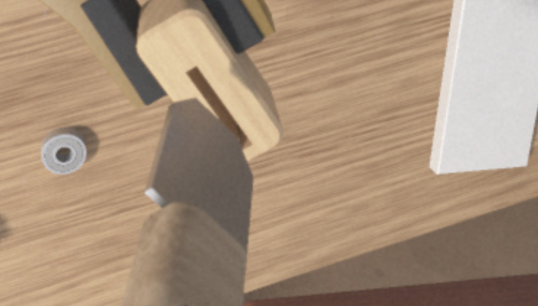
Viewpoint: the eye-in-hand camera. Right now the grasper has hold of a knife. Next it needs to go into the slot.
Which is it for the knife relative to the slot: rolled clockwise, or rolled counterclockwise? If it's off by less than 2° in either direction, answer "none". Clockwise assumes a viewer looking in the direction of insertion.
counterclockwise

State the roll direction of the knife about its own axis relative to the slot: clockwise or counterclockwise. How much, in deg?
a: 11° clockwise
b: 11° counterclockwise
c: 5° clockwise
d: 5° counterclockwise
b

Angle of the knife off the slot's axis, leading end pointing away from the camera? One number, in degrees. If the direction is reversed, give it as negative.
-5

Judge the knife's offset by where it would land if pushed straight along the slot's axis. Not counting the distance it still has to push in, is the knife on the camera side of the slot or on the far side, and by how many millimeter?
On the camera side, 5 mm.
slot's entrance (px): [219, 109]
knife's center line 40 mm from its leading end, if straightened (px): [233, 248]
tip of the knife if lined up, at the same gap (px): [224, 137]
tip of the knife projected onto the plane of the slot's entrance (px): [212, 91]
